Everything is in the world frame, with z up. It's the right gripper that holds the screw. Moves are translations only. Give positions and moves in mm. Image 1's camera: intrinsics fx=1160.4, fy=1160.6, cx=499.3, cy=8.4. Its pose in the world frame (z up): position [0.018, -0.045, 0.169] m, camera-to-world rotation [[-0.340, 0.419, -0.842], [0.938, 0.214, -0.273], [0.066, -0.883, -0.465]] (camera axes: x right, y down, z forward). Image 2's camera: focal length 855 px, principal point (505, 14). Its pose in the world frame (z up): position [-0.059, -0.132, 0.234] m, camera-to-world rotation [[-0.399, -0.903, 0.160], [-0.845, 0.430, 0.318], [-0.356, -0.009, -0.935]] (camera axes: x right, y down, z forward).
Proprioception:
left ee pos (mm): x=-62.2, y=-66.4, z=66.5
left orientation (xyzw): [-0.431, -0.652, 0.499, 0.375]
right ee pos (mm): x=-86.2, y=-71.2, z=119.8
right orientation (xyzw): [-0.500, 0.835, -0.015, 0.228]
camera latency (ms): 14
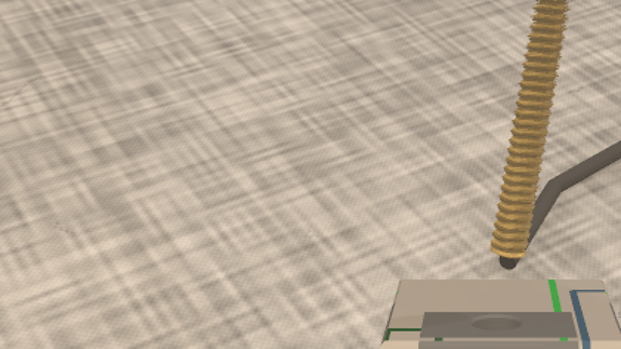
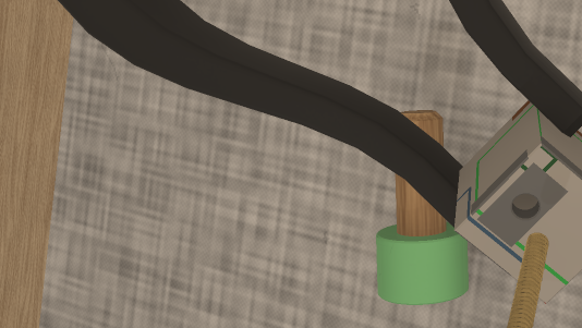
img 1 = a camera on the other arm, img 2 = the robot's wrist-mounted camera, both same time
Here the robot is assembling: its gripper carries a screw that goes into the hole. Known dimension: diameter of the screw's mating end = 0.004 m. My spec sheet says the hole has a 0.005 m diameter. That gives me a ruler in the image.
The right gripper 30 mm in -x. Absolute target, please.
x=-116.2, y=-71.2, z=119.8
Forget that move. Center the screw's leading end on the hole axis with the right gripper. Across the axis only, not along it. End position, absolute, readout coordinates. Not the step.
x=-82.6, y=-71.2, z=121.4
